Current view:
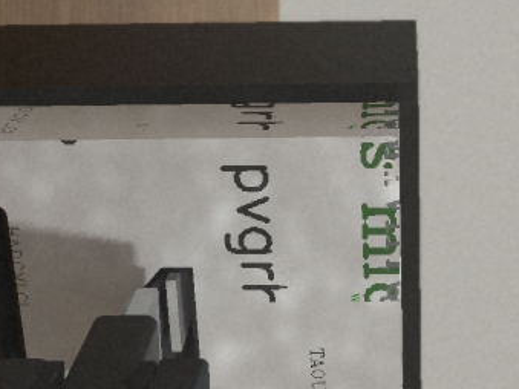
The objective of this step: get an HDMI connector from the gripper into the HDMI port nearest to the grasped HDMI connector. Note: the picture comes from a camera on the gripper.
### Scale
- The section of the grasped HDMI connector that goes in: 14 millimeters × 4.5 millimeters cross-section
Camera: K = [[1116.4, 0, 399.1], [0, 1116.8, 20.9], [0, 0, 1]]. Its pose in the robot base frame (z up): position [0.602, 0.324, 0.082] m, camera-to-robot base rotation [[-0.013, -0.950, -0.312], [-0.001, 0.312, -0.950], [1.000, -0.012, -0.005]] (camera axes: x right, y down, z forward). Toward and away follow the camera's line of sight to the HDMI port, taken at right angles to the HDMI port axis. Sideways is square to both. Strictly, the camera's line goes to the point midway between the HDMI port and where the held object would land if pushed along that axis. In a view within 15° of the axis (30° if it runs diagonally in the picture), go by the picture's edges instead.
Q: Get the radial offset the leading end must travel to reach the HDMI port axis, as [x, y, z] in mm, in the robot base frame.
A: [-1.2, 0.0, 2.6]
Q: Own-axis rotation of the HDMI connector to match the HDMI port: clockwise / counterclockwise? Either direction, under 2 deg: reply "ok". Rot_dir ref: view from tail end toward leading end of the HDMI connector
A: ok
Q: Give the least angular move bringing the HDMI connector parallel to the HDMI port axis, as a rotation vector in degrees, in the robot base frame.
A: [-2, 0, 5]
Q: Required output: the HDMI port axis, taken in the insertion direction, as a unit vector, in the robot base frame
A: [0.00, -1.00, 0.00]
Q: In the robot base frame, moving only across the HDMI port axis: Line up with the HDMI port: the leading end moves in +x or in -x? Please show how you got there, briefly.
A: Move right ≈ 2.9 mm, along [-0.37, 0.00, 0.93]
Move away from the camera ≈ 0.2 mm, along [-0.93, 0.00, -0.37]
x: 2.9 × -0.37 + 0.2 × -0.93 = -1.3 mm
Answer: -x
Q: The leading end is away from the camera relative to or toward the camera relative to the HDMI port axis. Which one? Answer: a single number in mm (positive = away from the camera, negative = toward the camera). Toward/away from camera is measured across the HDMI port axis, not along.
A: -0.2
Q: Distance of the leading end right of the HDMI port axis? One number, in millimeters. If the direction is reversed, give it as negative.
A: -2.9
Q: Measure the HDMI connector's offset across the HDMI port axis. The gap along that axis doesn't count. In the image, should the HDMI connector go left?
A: No
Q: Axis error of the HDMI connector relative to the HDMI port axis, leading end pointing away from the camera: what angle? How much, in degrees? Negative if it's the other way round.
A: 6
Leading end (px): (143, 336)
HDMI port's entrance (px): (172, 319)
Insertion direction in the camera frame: [0.00, -0.31, 0.95]
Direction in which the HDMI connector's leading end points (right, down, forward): [-0.03, -0.22, 0.97]
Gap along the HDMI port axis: 5.7 mm
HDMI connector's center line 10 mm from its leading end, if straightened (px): (125, 383)
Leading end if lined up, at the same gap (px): (164, 344)
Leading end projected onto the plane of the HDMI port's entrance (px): (152, 312)
